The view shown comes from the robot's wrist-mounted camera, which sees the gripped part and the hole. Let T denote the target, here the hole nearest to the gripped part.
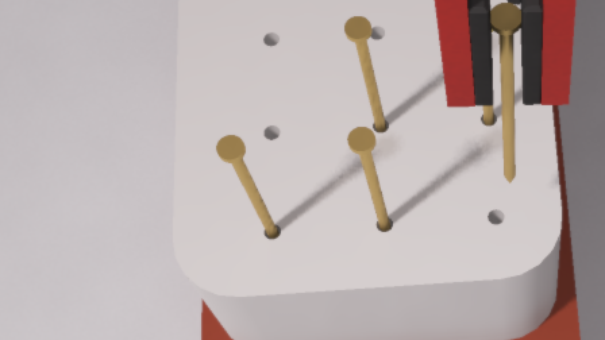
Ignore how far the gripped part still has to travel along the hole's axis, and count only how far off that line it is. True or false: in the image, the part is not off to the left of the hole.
True

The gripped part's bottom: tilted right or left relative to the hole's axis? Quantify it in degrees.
0.0 degrees

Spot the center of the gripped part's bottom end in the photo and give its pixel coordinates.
(510, 182)

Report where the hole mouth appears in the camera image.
(496, 217)

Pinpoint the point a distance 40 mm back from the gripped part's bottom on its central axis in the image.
(506, 34)

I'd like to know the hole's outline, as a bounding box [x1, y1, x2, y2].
[487, 209, 504, 224]

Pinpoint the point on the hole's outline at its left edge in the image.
(487, 217)

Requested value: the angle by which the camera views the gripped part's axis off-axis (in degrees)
26.7 degrees

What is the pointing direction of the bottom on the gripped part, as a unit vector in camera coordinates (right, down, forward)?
[-0.01, 0.32, 0.95]

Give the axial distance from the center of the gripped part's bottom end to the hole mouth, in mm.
13 mm

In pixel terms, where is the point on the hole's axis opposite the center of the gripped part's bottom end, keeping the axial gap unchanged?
(494, 182)

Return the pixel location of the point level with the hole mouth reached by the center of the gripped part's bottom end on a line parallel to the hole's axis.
(510, 217)

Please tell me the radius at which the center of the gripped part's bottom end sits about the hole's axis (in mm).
2 mm
